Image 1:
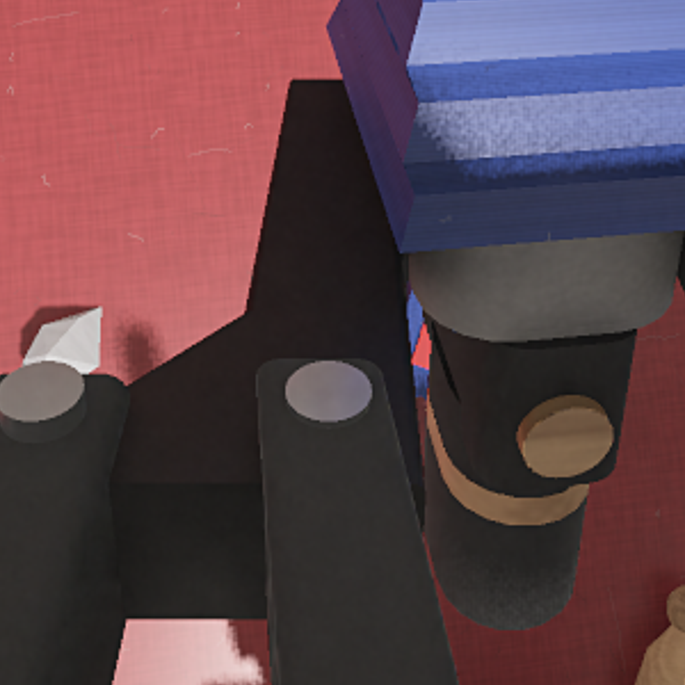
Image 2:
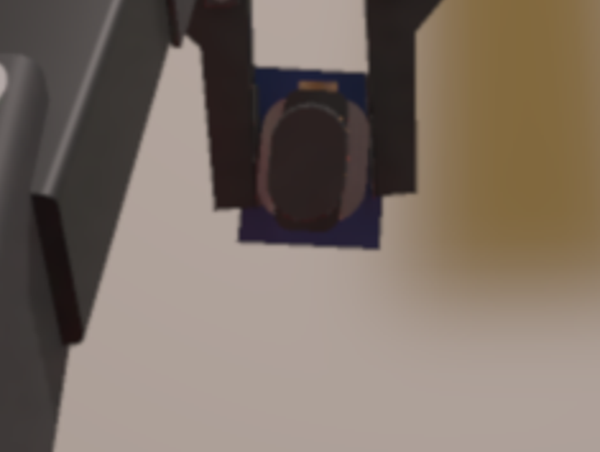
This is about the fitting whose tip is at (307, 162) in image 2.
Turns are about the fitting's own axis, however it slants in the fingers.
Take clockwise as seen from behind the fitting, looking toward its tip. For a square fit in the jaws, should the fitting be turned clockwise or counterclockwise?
clockwise

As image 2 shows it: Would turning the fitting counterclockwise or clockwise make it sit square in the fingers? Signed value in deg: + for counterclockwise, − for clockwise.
8
